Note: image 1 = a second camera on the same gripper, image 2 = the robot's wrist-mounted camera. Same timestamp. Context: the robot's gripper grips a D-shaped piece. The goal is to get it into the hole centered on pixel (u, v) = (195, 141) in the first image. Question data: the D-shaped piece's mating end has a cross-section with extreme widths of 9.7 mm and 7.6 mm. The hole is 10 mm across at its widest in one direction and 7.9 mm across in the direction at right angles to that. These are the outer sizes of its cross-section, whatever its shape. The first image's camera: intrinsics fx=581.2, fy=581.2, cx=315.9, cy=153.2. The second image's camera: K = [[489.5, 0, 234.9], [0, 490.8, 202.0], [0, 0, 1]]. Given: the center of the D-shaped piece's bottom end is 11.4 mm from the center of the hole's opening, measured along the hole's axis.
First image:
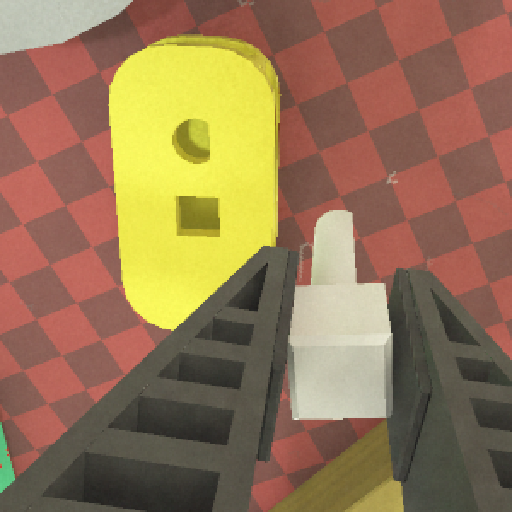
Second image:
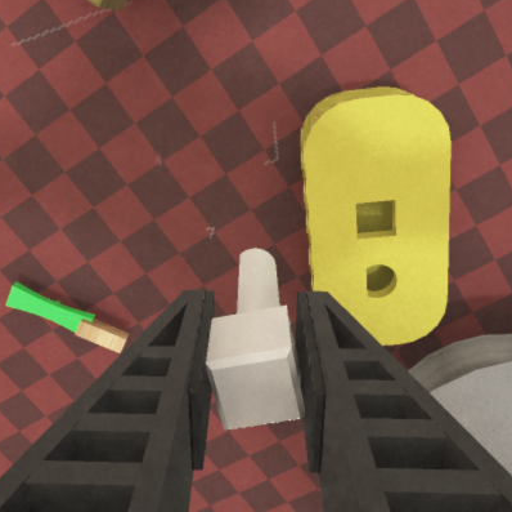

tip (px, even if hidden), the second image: (255, 265)
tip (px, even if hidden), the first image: (339, 230)
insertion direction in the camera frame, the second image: [0.05, -0.34, 0.94]
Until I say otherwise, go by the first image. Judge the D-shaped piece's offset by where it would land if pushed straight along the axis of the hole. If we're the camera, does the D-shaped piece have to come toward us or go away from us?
toward us
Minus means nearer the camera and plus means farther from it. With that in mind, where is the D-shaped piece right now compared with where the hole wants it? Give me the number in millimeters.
+6.7 mm
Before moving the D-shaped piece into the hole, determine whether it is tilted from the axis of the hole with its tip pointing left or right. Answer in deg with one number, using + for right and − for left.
1
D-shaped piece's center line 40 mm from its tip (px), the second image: (256, 380)
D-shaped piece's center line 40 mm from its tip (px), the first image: (340, 365)
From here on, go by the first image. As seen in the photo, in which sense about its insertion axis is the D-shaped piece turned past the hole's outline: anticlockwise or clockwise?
anticlockwise
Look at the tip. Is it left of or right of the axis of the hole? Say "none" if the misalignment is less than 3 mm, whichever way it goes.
right
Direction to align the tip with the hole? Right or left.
left
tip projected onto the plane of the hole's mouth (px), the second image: (255, 245)
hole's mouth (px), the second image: (377, 281)
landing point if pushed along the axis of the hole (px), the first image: (337, 206)
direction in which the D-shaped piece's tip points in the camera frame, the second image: [0.03, -0.34, 0.94]
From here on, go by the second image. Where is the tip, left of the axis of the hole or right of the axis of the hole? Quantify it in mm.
left, 28.7 mm
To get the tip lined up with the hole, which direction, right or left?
right
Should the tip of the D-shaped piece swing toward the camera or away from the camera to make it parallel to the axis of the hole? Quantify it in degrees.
0 degrees
